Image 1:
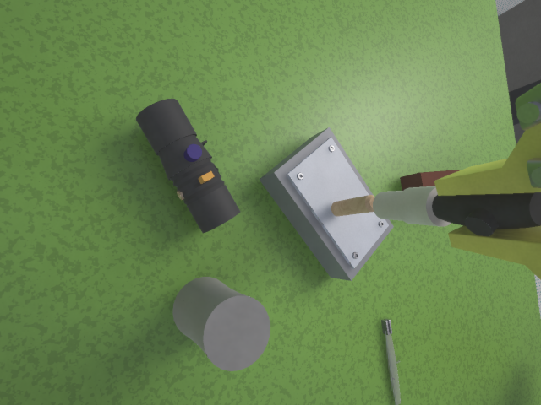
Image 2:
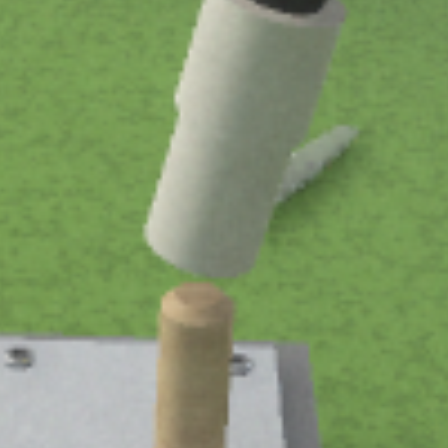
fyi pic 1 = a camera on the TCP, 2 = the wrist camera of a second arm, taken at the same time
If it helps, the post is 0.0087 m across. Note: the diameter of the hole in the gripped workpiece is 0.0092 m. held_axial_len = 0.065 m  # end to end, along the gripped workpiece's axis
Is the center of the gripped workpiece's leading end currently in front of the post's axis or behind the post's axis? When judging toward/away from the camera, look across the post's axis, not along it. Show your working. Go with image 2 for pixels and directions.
Image 2: leading end at x=200, y=246, post at x=198, y=293
Image 1: leading end at x=384, y=205, post at x=373, y=202
Let g be the gap along the axis, d the offset away from image 2's camera, and s the offset to the right in image 2
s ≈ -0.1 mm
In image 2 it looks 5.4 mm out along the axis: 0.85 g + 0.53 d = 5.4
In image 1 it looks 1.9 mm across the axis (down is positive): 0.89 d + 0.46 s = 1.9
Solving: g = 5.0 mm, d = 2.2 mm
Answer: Behind
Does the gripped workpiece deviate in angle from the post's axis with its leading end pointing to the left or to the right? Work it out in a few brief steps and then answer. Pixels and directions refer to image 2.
Leading end at x=200, y=246
30 mm back along its center line: x=270, y=20
If it were straight, that would be at x=213, y=12
The difference has a component of 57.8 px to the right
At about 9.0 px/mm, that's 57.8 / 9.0 = 6.4 mm
Its back end leans asin(6.4 / 30) = 12° that way, so its leading end points to the left
Answer: Left
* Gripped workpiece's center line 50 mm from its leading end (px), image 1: x=486, y=206
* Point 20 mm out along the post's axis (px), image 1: x=408, y=197
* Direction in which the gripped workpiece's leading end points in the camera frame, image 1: [-0.30, 0.00, 0.96]
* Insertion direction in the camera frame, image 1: [-0.45, 0.13, 0.88]
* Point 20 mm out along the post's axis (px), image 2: x=207, y=141
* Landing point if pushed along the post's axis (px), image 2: x=198, y=283
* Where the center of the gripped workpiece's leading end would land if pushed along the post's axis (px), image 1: x=376, y=206
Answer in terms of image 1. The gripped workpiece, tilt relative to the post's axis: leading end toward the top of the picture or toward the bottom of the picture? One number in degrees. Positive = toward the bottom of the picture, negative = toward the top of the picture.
-6
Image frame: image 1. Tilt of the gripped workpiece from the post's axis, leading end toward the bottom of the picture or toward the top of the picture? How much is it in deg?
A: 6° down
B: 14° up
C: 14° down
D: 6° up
D
